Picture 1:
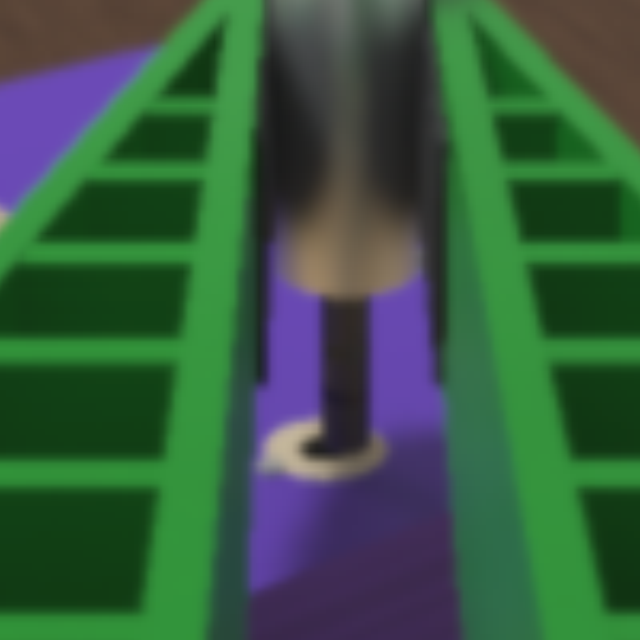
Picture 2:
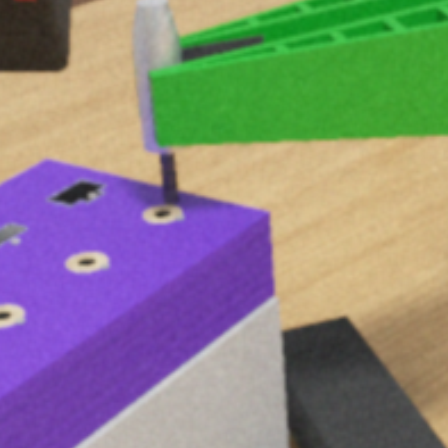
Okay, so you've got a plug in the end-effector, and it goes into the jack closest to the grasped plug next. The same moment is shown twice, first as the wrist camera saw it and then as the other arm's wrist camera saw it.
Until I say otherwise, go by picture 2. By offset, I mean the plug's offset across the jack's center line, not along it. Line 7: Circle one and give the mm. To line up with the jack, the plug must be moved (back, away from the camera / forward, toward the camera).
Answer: Forward, toward the camera, 1.9 mm
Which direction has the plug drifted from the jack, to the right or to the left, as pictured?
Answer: It has drifted to the right.
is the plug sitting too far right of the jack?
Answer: yes
